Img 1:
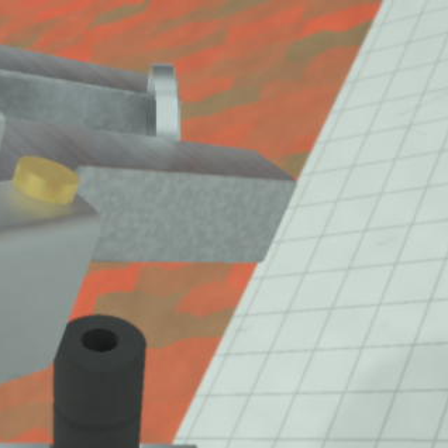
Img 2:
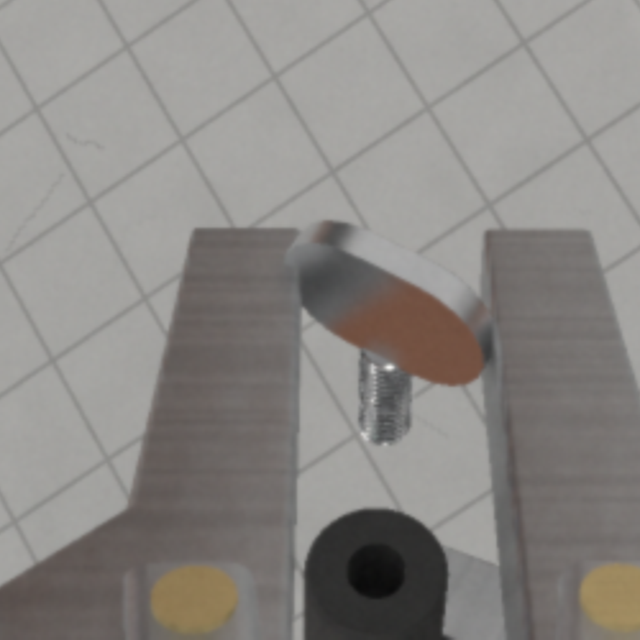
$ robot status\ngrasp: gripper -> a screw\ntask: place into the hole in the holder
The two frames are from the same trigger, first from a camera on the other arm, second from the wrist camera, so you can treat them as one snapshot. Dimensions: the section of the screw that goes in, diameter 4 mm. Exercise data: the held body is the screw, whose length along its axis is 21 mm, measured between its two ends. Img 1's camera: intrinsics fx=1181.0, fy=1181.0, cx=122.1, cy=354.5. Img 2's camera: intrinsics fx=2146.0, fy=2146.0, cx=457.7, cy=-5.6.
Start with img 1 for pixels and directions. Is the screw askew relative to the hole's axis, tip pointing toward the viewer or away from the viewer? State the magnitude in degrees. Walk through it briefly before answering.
If it were straight, the screw would be seen about 57° from end-on
It's seen about 57° from end-on
Its back end leans 57 - 57 = 0°
Final answer: 0 deg

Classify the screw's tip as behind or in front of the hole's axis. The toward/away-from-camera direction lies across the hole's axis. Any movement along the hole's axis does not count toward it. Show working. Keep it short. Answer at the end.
Img 1: tip at [153, 252], hole at [100, 340]
Img 2: tip at [384, 423], hole at [376, 570]
Let g be the gap along the axis, d the offset away from img 1's camera, and s the offset to the right in img 1
s ≈ 5.5 mm
In img 1 it looks 10.0 mm out along the axis: 0.79 g + 0.61 d - 0.02 s = 10.0
In img 2 it looks 0.0 mm across the axis (right is positive): -0.86 d + 0.52 s = 0.0
Solving: g = 10.2 mm, d = 3.3 mm
Final answer: behind

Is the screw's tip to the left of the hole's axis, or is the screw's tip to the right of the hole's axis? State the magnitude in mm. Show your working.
Tip at [153, 252], hole at [100, 340]
Gap along the axis ≈ 10.1 mm
Pushed straight in, it lands at [148, 325]
Its miss has a component of 47.7 px to the right
Scale that way ≈ 8.59 px/mm
Offset = 47.7 / 8.59 = 5.6 mm
Final answer: 5.6 mm right
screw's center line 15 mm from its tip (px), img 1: [161, 132]
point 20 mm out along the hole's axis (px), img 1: [105, 188]
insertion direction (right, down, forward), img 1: [-0.04, 0.78, 0.62]
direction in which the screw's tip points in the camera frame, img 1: [-0.04, 0.78, 0.62]
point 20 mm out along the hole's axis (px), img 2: [383, 432]
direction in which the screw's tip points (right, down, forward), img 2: [-0.05, 0.66, 0.75]
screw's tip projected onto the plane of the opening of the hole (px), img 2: [380, 491]
